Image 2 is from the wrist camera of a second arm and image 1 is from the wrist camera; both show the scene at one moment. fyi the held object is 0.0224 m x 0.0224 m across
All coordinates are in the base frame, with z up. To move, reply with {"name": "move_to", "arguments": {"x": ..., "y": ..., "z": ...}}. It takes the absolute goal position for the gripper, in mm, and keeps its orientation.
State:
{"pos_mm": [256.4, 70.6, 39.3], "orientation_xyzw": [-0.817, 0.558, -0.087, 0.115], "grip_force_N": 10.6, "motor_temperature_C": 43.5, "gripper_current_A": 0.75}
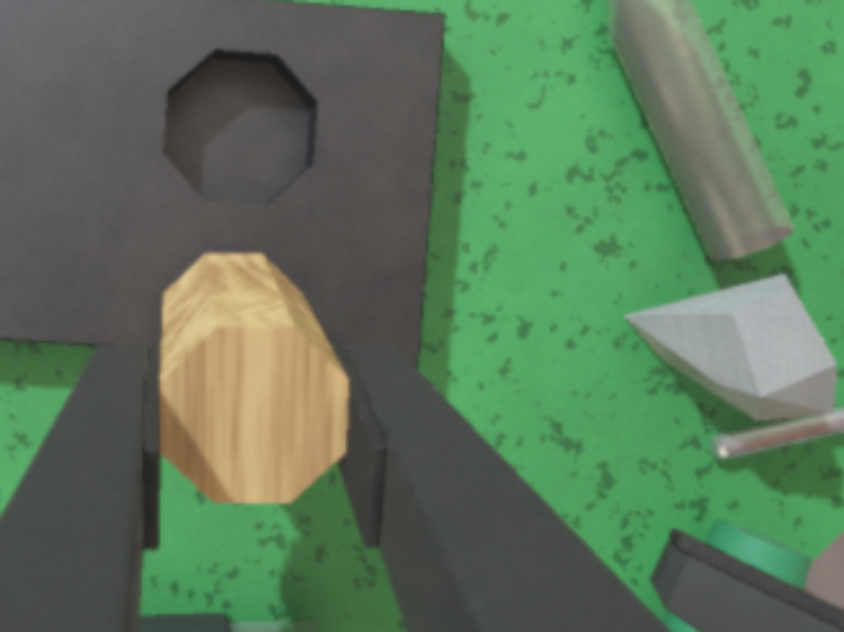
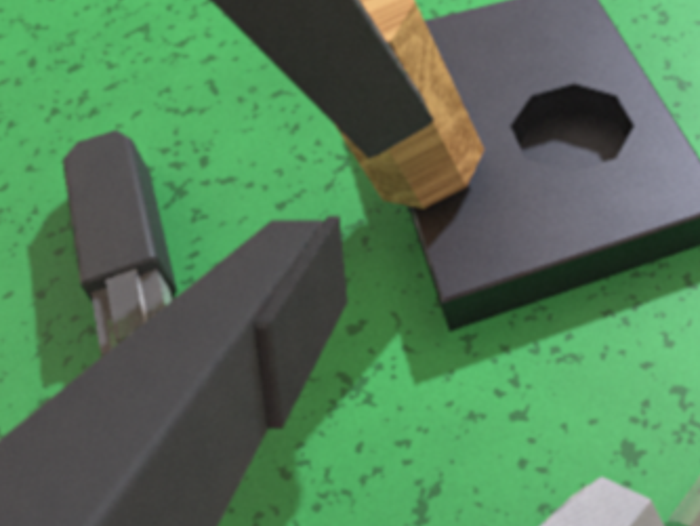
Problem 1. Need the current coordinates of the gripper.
[256.4, 70.6, 39.3]
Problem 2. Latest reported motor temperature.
43.5 C
